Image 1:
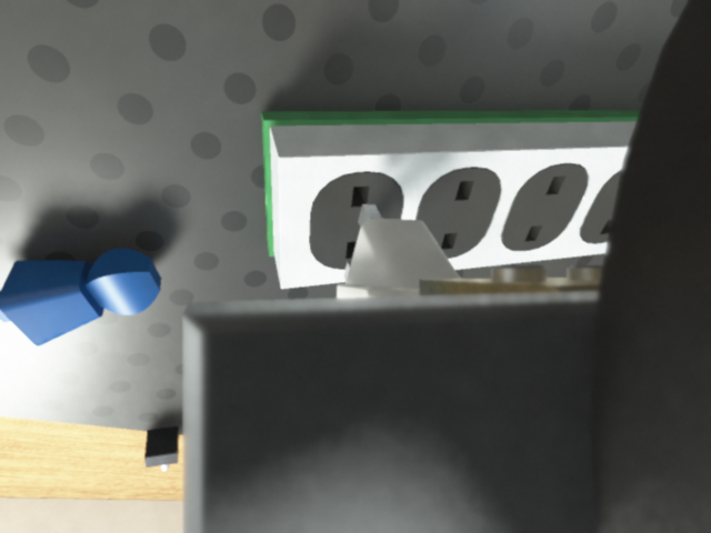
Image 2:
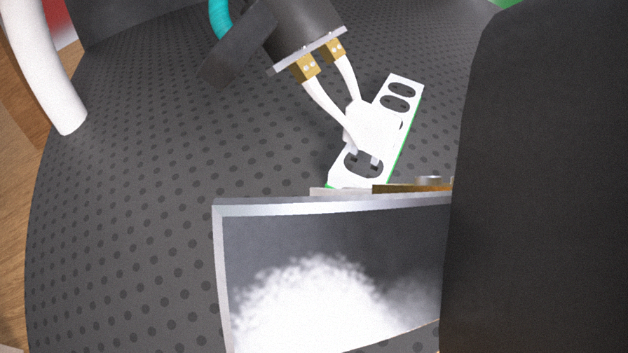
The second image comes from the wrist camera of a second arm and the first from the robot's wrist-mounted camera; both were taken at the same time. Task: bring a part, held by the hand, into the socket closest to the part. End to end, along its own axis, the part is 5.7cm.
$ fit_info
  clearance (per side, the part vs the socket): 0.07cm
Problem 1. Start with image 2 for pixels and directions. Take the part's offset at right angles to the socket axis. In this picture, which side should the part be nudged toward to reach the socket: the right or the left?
It should be nudged toward the right.

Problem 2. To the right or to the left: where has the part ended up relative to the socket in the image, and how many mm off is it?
To the left, 1.2 mm

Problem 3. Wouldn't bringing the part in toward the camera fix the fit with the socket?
No

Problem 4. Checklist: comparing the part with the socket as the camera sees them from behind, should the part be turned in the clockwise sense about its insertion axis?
No

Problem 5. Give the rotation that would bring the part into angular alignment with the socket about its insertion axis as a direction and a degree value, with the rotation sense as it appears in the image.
anticlockwise 7 deg

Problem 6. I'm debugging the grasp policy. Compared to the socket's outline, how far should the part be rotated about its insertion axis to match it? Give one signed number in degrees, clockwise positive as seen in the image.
-7°
